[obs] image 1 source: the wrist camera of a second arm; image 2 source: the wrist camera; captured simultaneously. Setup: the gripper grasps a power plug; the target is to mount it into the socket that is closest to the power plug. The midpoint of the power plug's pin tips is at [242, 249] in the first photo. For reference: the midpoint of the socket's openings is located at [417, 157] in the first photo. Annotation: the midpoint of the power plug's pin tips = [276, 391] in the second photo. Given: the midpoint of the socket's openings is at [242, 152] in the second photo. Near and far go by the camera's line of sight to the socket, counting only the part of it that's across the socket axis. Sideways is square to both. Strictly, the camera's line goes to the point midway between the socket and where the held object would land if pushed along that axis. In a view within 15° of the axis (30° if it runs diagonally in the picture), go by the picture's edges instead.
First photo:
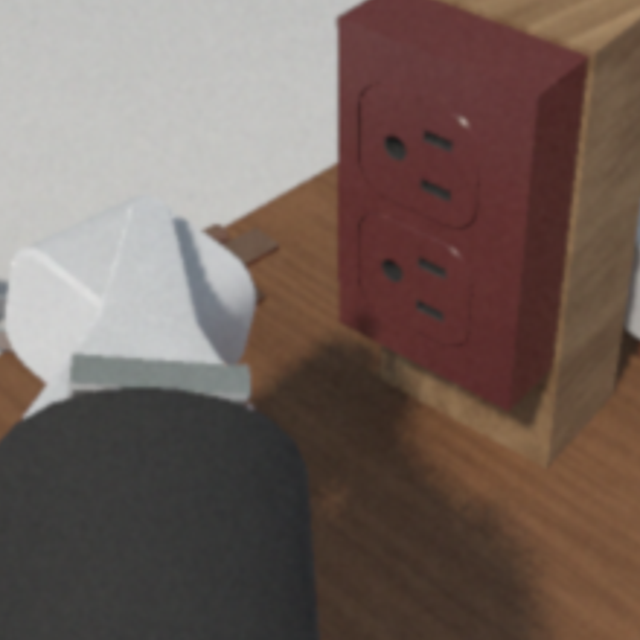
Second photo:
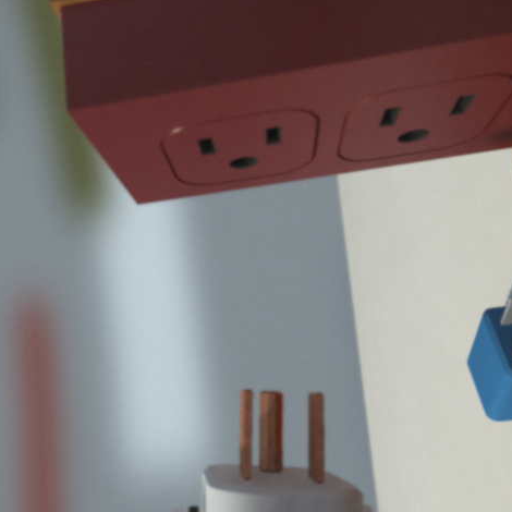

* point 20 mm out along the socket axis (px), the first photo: [359, 200]
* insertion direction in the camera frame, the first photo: [0.60, -0.46, 0.66]
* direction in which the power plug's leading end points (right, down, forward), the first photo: [0.60, -0.33, 0.73]
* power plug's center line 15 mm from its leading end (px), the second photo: [276, 473]
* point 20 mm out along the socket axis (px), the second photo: [255, 249]
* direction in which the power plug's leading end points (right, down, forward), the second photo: [0.04, -0.97, 0.22]
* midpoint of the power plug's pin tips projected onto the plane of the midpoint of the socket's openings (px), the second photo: [245, 166]
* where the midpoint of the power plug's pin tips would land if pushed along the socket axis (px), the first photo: [387, 145]

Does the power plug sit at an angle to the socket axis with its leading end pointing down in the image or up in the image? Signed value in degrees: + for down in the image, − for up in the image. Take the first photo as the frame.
6

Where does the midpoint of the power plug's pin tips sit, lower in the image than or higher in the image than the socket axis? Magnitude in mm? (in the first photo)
6 mm higher

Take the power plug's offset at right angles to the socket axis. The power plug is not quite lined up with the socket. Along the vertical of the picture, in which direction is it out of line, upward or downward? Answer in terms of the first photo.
Upward

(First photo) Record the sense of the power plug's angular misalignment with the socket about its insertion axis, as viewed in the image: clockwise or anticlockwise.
clockwise

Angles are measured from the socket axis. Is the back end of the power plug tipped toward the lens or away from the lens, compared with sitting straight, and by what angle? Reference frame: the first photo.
Toward the lens, 6°

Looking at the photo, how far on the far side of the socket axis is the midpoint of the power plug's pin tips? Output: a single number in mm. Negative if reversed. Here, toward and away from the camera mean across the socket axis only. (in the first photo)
5

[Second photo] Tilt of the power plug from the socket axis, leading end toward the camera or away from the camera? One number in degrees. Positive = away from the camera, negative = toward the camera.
0
